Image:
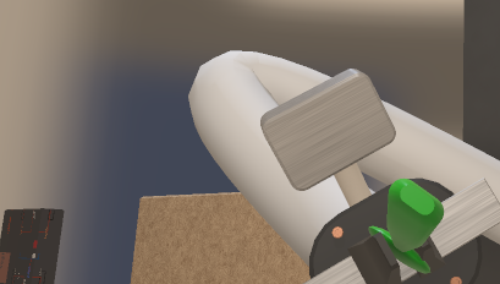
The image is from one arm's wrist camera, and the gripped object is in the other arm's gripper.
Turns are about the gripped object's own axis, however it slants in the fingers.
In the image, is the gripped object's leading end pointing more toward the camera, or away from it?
Toward

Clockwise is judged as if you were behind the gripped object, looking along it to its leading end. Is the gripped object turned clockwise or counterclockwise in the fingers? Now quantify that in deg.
Clockwise, 25 degrees
